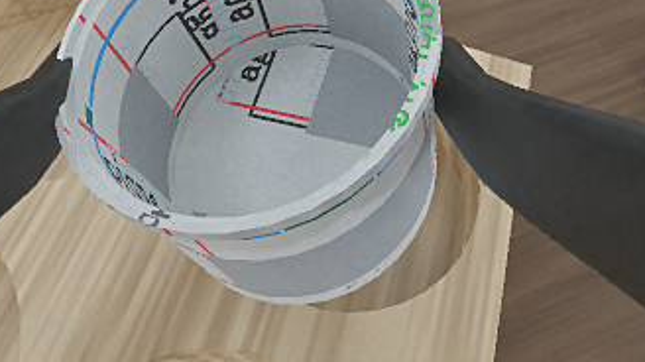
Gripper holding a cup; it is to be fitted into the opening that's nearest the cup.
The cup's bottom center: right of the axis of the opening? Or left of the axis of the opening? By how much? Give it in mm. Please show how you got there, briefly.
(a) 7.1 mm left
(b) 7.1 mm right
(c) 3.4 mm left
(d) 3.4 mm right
Bottom at (298, 156), opening at (338, 160)
Gap along the axis ≈ 18.2 mm
Pushed straight in, it lands at (295, 205)
Its miss has a component of 38.2 px left
Scale that way ≈ 5.39 px/mm
Offset = 38.2 / 5.39 = 7.1 mm
Final answer: a

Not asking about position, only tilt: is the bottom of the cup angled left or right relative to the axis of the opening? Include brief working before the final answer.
Bottom at (298, 156)
30 mm back along its center line: (249, 55)
If it were straight, that would be at (305, 52)
The difference has a component of 55.5 px left
At about 7.15 px/mm, that's 55.5 / 7.15 = 7.8 mm
Its rear end leans asin(7.8 / 30) = 15° that way, so its bottom points right
Final answer: right

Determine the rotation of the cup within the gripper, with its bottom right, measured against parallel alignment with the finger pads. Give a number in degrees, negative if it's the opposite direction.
15

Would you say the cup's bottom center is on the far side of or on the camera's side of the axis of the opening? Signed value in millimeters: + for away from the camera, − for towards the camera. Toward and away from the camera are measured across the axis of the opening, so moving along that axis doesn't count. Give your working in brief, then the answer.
Bottom at (298, 156), opening at (338, 160)
Gap along the axis ≈ 18.2 mm
Pushed straight in, it lands at (295, 205)
Its miss has a component of 50.4 px towards the camera
Scale that way ≈ 5.16 px/mm
Offset = 50.4 / 5.16 = 9.8 mm
Final answer: -9.8

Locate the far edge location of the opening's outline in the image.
(348, 47)

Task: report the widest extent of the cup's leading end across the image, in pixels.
274 px

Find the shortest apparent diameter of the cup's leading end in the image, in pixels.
250 px

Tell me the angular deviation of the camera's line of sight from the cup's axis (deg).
30°

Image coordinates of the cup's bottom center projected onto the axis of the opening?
(345, 110)
